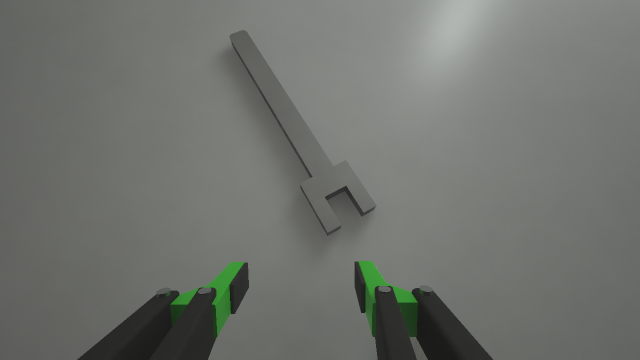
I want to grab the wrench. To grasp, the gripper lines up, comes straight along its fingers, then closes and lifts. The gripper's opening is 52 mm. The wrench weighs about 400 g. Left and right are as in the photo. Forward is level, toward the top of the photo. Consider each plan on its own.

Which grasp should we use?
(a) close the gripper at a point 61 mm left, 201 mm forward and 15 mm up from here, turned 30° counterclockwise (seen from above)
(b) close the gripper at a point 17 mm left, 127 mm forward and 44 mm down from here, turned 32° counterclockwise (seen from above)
(b)

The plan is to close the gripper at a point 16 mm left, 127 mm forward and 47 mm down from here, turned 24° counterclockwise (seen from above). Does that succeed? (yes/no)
yes

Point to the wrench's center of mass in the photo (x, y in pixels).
(290, 121)
